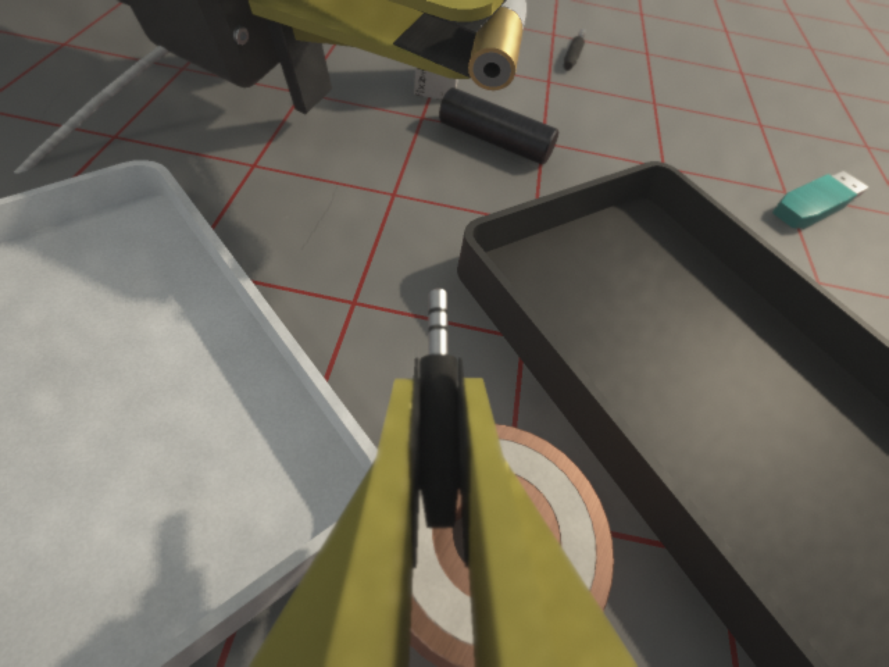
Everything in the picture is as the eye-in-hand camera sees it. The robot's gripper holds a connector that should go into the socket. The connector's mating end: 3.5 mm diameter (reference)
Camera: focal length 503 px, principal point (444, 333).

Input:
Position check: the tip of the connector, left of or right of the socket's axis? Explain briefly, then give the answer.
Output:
Tip at (437, 291), socket at (491, 70)
Gap along the axis ≈ 61.9 mm
Pushed straight in, it lands at (485, 70)
Its miss has a component of 6.5 px left
Scale that way ≈ 4.17 px/mm
Offset = 6.5 / 4.17 = 1.6 mm
Final answer: Left
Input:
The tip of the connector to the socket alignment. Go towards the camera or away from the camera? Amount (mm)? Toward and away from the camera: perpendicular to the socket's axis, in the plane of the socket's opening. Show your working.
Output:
Tip at (437, 291), socket at (491, 70)
Gap along the axis ≈ 61.9 mm
Pushed straight in, it lands at (485, 70)
Its miss has a component of 2.1 px away from the camera
Scale that way ≈ 3.74 px/mm
Offset = 2.1 / 3.74 = 0.6 mm
Final answer: Towards, 0.6 mm
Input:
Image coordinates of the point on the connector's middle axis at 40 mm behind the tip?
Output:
(440, 515)
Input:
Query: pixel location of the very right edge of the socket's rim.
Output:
(500, 72)
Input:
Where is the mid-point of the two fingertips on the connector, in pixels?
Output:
(439, 409)
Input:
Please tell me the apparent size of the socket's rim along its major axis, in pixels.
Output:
17 px
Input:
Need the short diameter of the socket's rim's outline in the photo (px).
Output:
15 px
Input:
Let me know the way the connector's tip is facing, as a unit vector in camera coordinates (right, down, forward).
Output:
[-0.02, -0.91, 0.42]
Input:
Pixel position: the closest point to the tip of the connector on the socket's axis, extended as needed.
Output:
(446, 291)
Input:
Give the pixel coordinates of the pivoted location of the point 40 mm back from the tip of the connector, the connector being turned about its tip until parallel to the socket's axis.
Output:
(390, 511)
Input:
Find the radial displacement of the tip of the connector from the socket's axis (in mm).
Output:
1.7 mm
